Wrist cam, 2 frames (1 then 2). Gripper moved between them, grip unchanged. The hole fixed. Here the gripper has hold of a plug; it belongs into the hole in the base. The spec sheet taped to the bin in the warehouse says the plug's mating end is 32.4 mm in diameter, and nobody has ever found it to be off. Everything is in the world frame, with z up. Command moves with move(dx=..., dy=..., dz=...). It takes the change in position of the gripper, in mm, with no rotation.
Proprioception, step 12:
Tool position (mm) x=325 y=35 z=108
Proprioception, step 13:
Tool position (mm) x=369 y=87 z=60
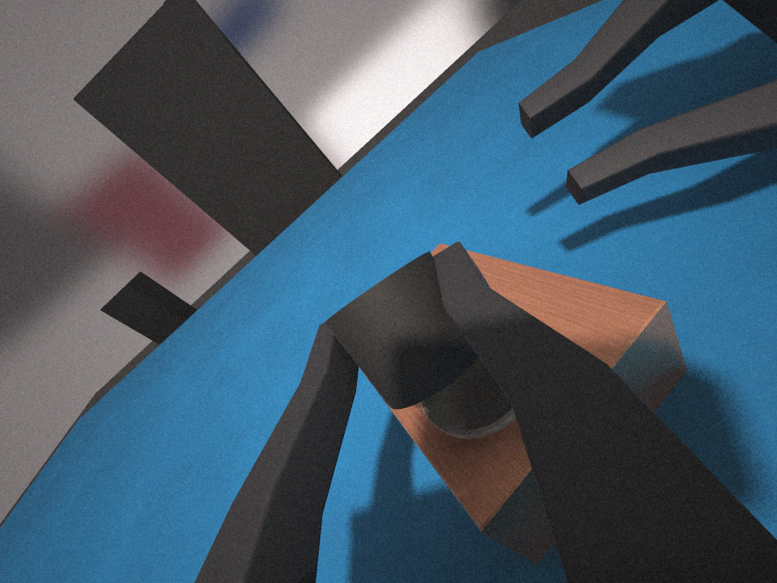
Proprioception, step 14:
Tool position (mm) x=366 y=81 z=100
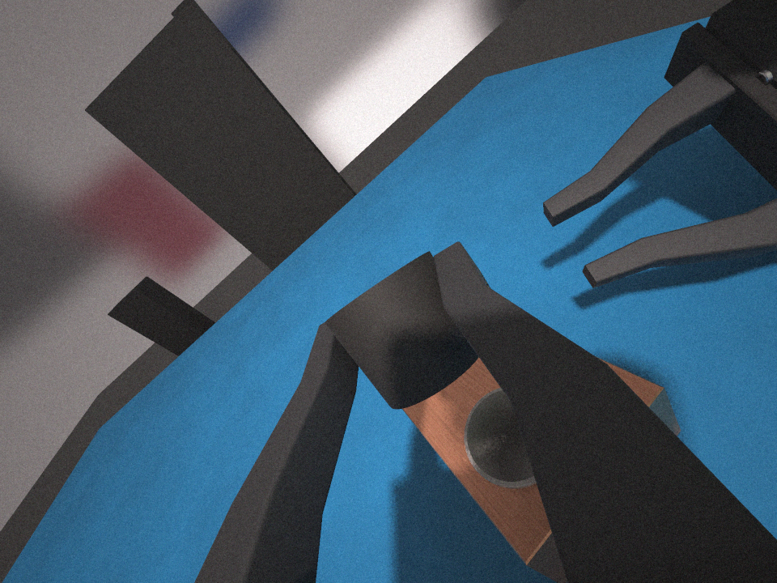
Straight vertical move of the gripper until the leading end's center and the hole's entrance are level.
move(dx=0, dy=0, dz=-51)
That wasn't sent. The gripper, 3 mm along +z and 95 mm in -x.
move(dx=-95, dy=0, dz=3)
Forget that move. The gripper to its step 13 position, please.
move(dx=3, dy=6, dz=-40)
